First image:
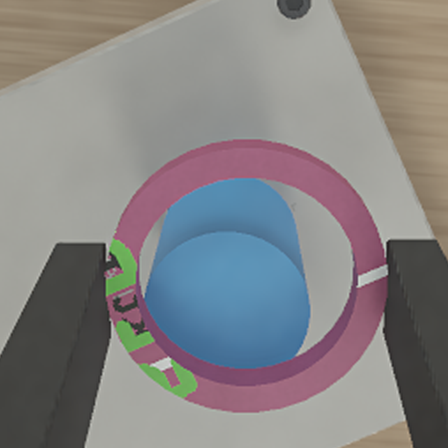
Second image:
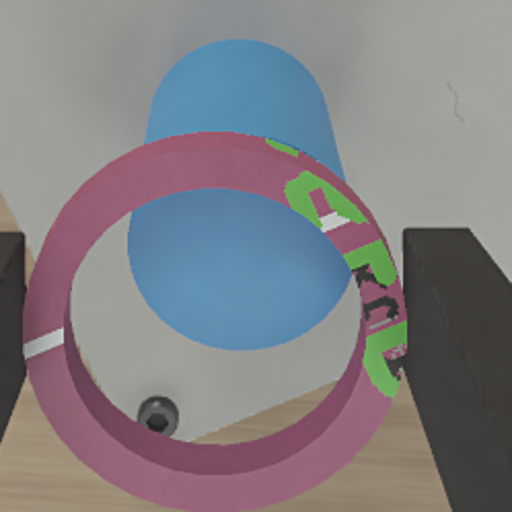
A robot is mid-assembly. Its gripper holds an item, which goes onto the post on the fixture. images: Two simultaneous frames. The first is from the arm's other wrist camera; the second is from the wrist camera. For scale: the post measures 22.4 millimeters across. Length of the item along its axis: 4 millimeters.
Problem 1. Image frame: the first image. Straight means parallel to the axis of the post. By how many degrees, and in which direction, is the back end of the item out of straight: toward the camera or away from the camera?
2°, away from the camera
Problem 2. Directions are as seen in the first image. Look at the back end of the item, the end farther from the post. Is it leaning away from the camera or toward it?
Away
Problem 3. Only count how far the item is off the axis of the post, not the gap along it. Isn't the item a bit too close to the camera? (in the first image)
Yes
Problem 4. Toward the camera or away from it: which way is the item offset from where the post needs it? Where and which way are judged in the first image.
Toward
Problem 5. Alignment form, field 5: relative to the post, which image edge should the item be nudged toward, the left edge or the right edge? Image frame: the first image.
Left edge
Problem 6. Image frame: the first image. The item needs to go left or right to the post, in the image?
Left
